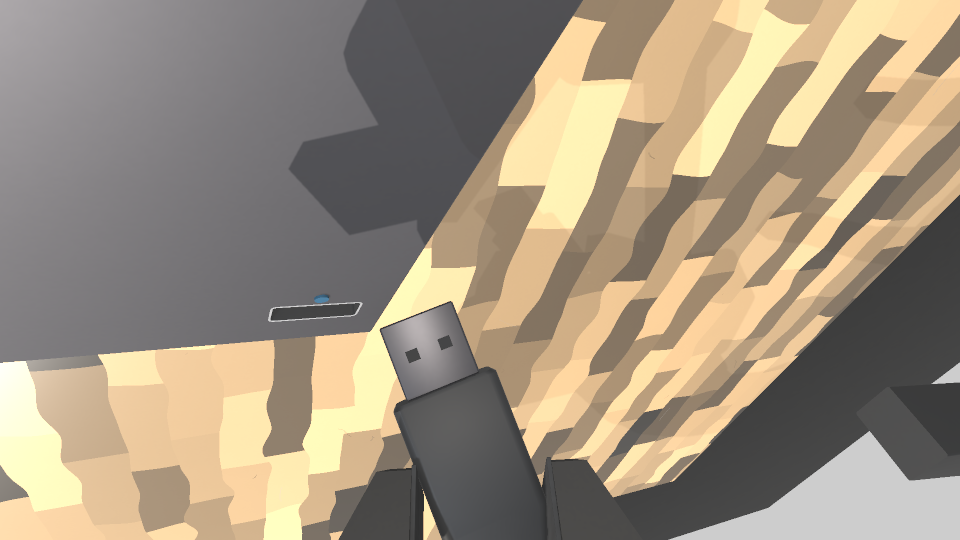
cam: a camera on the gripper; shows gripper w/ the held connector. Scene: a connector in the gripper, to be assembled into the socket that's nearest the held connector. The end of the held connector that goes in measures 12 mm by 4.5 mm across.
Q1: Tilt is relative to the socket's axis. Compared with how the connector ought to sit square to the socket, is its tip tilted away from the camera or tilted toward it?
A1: Toward it

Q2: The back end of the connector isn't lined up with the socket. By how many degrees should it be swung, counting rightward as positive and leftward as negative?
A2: -12°

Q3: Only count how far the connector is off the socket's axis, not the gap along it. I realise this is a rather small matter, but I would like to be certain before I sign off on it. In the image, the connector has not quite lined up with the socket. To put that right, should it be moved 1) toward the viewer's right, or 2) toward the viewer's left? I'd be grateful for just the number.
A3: 2

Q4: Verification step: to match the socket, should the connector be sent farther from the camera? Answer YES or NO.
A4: NO

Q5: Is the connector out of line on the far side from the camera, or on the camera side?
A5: On the far side from the camera, 3.8 mm.
